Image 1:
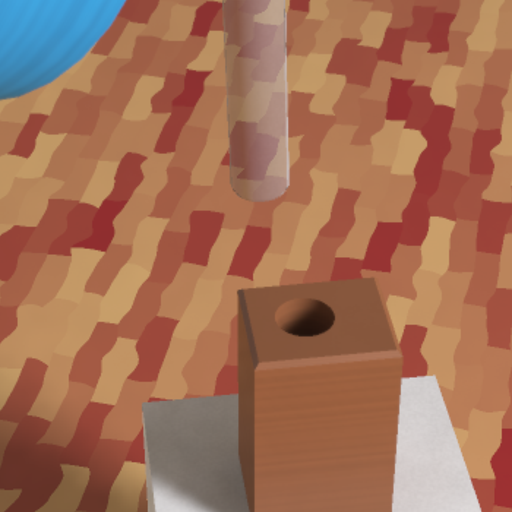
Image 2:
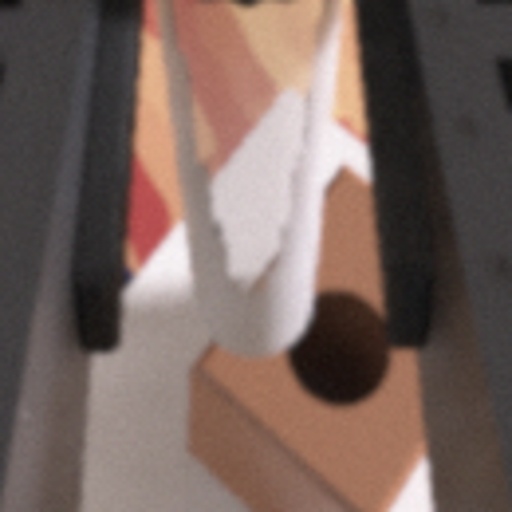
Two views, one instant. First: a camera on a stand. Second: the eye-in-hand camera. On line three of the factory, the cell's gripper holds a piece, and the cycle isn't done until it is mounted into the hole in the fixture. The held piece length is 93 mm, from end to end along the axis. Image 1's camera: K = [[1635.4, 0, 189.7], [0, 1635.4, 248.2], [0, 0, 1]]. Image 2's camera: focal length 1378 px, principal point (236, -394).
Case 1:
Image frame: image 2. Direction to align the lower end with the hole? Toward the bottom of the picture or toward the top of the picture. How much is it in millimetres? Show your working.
Lower end at (252, 294), hole at (338, 346)
Gap along the axis ≈ 27.6 mm
Pushed straight in, it lands at (242, 363)
Its miss has a component of 17.8 px toward the bottom of the picture
Scale that way ≈ 10.04 px/mm
Offset = 17.8 / 10.04 = 1.8 mm
Answer: 1.8 mm up
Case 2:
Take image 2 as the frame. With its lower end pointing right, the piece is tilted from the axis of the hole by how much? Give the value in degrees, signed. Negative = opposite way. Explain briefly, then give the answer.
Lower end at (252, 294)
50 mm back along its center line: (249, 88)
If it were straight, that would be at (282, 91)
The difference has a component of 32.7 px left
At about 14.74 px/mm, that's 32.7 / 14.74 = 2.2 mm
Its back end leans asin(2.2 / 50) = 3° that way, so its lower end points right
Answer: +3
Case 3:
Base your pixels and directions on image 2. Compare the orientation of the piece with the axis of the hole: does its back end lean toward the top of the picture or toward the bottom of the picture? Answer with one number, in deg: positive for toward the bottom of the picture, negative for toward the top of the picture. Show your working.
Lower end at (252, 294)
50 mm back along its center line: (249, 88)
If it were straight, that would be at (282, 91)
The difference has a component of 2.6 px toward the top of the picture
At about 14.55 px/mm, that's 2.6 / 14.55 = 0.2 mm
Its back end leans asin(0.2 / 50) = 0° that way
Answer: 0
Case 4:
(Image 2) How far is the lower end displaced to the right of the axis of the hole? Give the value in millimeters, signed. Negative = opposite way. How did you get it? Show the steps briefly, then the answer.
Lower end at (252, 294), hole at (338, 346)
Gap along the axis ≈ 27.6 mm
Pushed straight in, it lands at (242, 363)
Its miss has a component of 96.4 px left
Scale that way ≈ 9.01 px/mm
Offset = 96.4 / 9.01 = 10.7 mm
Answer: -10.7
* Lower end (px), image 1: (260, 187)
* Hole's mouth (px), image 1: (304, 317)
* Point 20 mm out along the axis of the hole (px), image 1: (306, 237)
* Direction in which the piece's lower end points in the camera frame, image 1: [0.05, 0.81, 0.58]
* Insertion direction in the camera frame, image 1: [0.02, 0.79, 0.61]
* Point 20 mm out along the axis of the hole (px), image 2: (356, 297)
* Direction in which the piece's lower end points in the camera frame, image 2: [0.01, 0.66, 0.75]
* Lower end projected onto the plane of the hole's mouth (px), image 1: (259, 297)
